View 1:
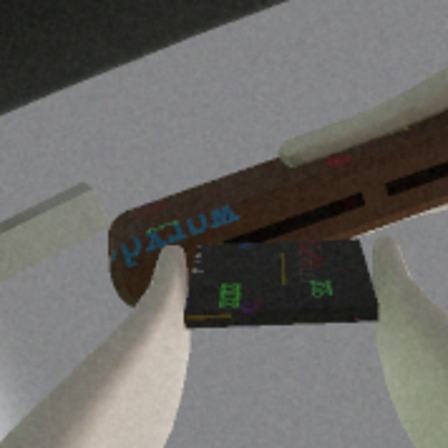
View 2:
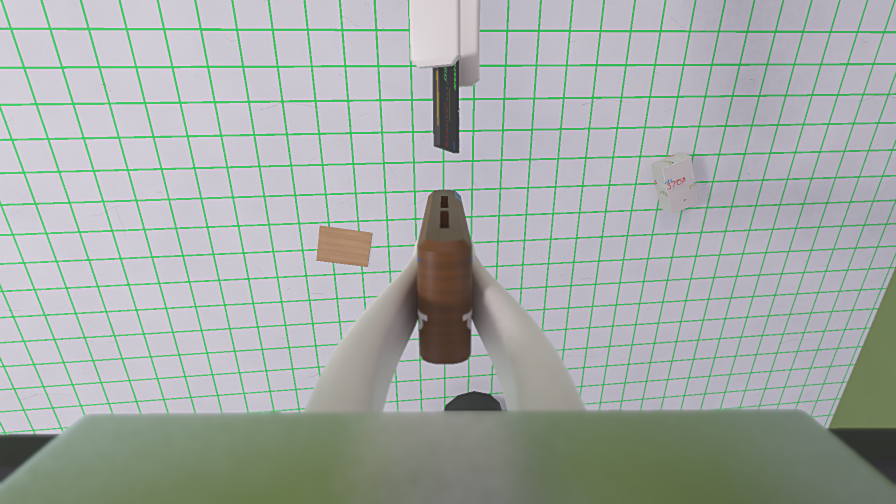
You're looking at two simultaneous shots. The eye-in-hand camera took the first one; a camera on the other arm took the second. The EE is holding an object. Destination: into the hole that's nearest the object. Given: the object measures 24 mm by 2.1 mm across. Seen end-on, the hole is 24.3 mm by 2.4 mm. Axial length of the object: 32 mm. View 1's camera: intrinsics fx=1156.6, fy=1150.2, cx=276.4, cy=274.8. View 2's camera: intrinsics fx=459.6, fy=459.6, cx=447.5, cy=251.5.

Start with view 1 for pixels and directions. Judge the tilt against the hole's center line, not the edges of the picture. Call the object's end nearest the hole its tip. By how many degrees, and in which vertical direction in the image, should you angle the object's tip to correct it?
3.1° down

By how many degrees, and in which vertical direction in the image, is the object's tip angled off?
3.1° up

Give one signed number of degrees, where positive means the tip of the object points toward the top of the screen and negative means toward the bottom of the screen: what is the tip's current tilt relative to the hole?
3.1

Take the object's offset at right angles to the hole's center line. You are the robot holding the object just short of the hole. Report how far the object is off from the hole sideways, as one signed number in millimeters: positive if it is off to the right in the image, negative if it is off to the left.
-5.0 mm

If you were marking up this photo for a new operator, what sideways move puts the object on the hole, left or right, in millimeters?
Right, 5.0 mm

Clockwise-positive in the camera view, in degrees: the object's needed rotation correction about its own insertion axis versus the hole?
-16.0°

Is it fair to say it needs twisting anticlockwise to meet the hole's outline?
Yes

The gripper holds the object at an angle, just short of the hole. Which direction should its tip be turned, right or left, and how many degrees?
Left, 8.1 degrees
